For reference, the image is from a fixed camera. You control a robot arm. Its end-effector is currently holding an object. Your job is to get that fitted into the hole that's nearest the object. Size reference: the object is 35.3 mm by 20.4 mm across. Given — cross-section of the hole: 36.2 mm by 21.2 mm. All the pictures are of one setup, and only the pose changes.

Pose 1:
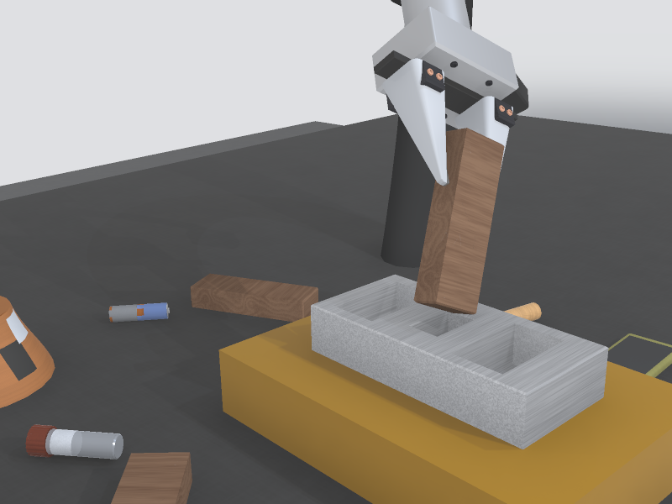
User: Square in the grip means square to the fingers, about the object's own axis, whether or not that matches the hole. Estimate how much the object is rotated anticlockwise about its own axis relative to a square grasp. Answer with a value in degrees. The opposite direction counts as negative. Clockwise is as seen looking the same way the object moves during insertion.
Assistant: 0
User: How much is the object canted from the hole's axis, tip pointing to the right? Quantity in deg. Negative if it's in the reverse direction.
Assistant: -8
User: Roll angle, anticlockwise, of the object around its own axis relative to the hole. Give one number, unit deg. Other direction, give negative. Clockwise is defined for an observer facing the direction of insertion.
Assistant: -8
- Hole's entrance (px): [442, 322]

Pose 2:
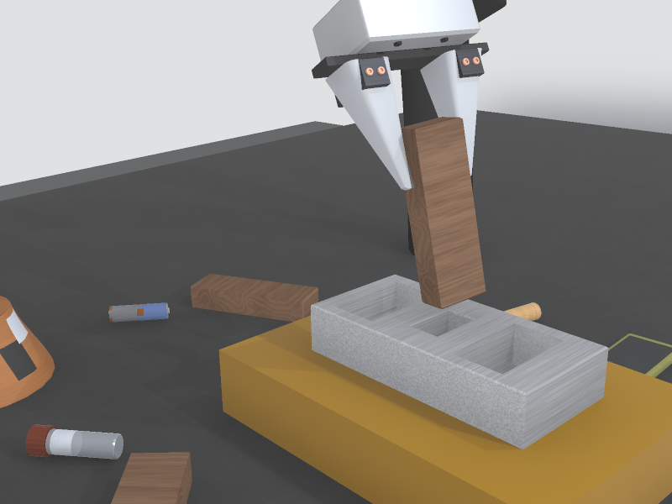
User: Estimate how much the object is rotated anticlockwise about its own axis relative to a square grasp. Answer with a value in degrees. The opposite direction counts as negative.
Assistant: 0
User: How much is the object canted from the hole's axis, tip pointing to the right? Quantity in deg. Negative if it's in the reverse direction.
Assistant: 9
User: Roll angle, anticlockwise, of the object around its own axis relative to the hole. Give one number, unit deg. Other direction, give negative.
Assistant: -12
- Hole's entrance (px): [442, 322]

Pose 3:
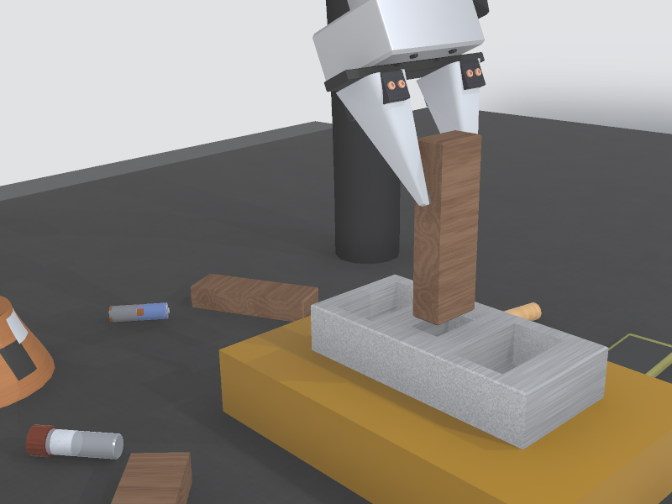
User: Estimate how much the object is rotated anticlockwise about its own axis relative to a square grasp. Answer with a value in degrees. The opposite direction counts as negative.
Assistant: 0
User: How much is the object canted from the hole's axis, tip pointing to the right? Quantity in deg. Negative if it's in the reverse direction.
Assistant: 0
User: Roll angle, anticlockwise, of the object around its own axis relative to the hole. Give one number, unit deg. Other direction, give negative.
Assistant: 0
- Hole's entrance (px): [442, 322]

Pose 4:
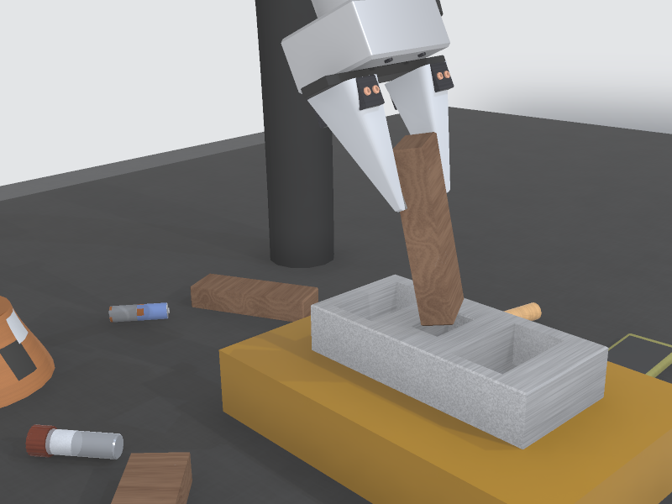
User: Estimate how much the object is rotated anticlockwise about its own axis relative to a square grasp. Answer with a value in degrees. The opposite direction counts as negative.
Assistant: 19
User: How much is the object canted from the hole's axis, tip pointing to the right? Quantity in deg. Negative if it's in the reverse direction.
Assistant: 10
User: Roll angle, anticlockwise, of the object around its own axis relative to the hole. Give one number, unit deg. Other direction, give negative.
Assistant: 28
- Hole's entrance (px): [442, 322]

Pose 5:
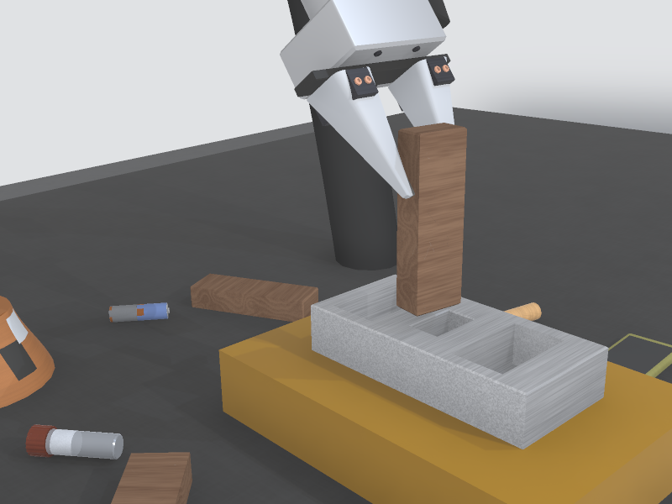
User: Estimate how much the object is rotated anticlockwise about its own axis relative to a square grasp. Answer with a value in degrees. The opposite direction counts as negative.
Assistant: -11
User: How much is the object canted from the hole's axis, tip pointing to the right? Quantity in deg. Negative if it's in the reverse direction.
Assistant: 0
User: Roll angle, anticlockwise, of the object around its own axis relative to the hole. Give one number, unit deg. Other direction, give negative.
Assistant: -9
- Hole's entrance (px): [442, 322]
